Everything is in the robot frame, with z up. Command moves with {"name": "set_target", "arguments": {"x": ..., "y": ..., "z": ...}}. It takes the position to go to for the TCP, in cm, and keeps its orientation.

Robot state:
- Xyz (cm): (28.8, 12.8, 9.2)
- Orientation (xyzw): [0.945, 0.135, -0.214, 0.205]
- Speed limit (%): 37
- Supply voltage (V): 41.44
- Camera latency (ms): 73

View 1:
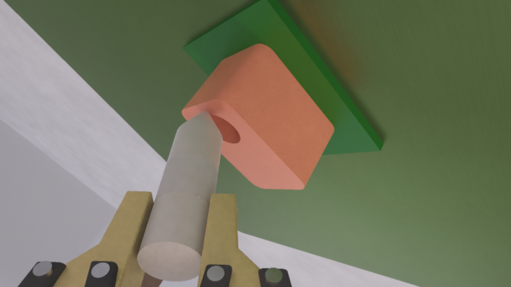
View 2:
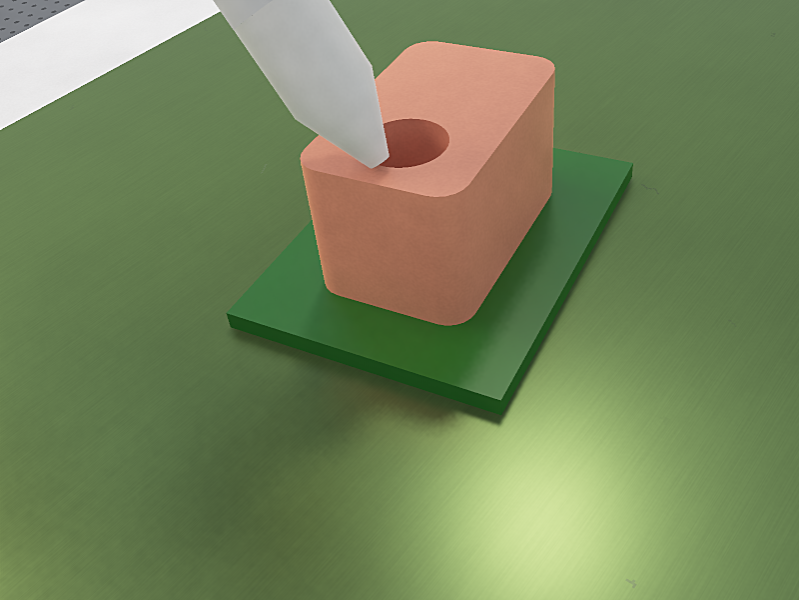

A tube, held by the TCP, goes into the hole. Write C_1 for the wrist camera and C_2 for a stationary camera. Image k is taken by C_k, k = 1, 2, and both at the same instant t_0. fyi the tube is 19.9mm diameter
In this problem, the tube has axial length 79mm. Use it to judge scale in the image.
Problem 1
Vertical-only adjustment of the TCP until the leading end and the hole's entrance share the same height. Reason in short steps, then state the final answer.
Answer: Now at (28.8, 12.8, 9.2)
Move by (0.0, 0.0, -0.2)
x: 28.8 + 0.0 = 28.8
y: 12.8 + 0.0 = 12.8
z: 9.2 - 0.2 = 9.0
Answer: {"name": "set_target", "arguments": {"x": 28.8, "y": 12.8, "z": 9.0}}

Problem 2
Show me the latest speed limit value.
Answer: 37%
